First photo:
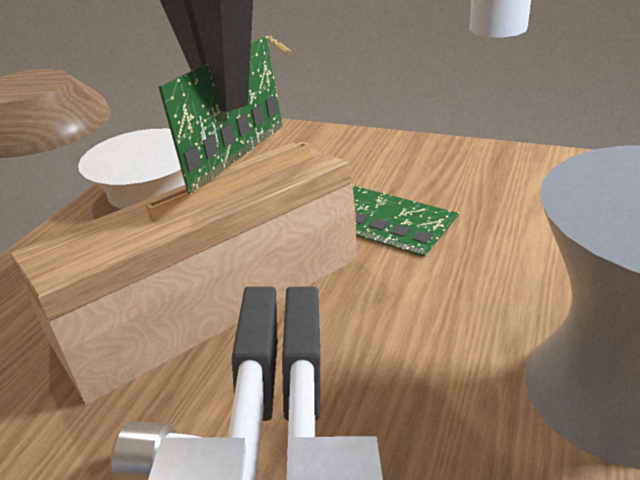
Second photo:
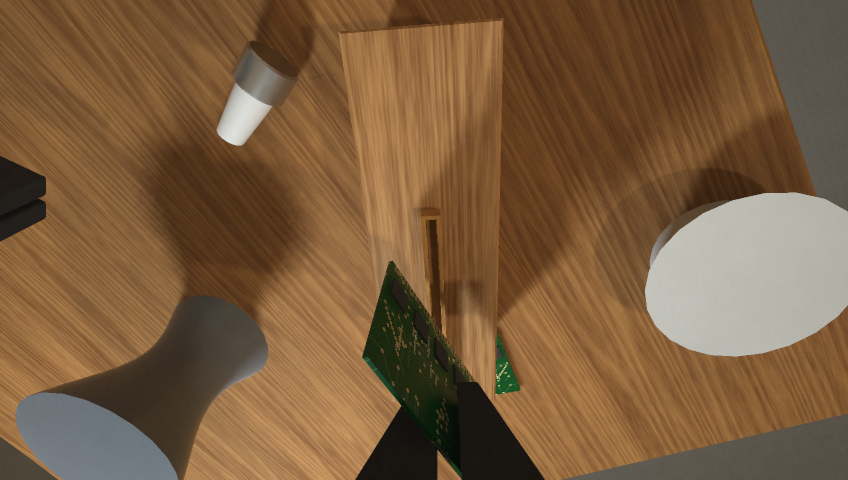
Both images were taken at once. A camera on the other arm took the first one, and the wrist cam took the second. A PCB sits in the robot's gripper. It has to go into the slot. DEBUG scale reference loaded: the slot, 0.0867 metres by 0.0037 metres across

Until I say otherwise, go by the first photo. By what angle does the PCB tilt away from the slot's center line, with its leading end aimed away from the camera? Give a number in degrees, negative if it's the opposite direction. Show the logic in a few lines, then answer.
If it were straight, the PCB would be seen about 70° from end-on
It's seen about 70° from end-on
Its back end leans 70 - 70 = 0°
=> 0
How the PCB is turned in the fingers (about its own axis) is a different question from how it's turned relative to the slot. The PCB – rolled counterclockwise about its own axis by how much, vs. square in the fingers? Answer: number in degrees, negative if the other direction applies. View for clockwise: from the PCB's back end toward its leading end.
26
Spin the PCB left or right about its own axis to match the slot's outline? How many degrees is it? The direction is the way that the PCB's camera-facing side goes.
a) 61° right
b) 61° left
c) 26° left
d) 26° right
c
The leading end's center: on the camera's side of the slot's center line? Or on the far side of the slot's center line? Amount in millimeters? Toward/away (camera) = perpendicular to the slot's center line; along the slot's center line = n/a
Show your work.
The first photo: leading end at (240, 157), slot at (232, 172)
The second photo: leading end at (447, 343), slot at (437, 321)
Let g be the gap along the axis, d the offset away from the first photo's camera, and s the offset to the right in the first photo
s ≈ 5.2 mm
In the first photo it looks 6.4 mm out along the axis: 0.93 g + 0.36 d = 6.4
In the second photo it looks 4.3 mm across the axis (right is positive): 0.92 d - 0.38 s = 4.3
Solving: g = 4.2 mm, d = 6.8 mm
=> 6.8 mm to the far side
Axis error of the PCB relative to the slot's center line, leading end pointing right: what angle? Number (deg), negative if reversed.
0
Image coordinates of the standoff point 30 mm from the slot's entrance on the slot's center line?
(219, 112)
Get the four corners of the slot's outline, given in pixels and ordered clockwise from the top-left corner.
(149, 203), (301, 143), (305, 144), (152, 205)
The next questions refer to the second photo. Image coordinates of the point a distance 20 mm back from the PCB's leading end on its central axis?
(448, 382)
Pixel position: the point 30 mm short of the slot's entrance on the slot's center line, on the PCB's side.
(436, 378)
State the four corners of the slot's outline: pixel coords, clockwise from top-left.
(425, 220), (435, 220), (445, 400), (437, 400)
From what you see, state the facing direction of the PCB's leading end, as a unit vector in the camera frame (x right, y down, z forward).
[0.04, -0.41, 0.91]
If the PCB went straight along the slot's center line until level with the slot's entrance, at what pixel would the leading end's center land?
(447, 336)
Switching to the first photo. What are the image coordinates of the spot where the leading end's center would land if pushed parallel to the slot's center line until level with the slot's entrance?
(241, 165)
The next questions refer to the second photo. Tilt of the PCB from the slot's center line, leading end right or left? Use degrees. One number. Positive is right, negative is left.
0
